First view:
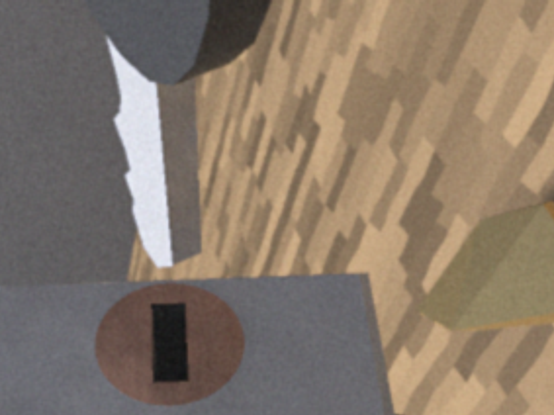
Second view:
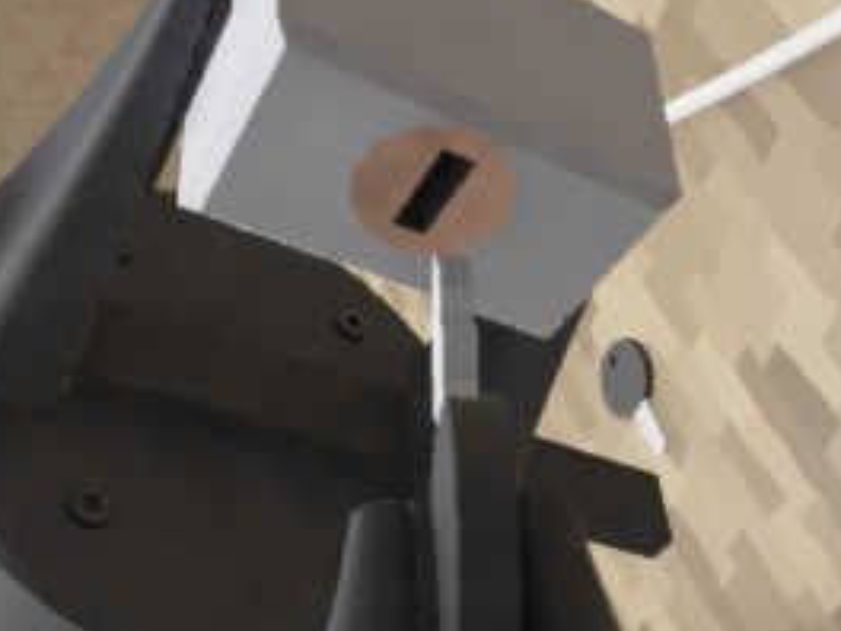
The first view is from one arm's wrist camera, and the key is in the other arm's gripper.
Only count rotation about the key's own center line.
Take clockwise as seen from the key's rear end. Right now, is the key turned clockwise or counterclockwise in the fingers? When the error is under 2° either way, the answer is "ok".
clockwise
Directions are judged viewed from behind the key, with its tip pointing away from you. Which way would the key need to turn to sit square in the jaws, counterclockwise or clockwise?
counterclockwise
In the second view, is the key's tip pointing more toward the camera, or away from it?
away
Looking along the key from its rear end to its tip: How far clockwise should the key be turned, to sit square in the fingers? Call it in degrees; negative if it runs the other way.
-7
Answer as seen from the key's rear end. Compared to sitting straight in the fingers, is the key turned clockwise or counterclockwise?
clockwise
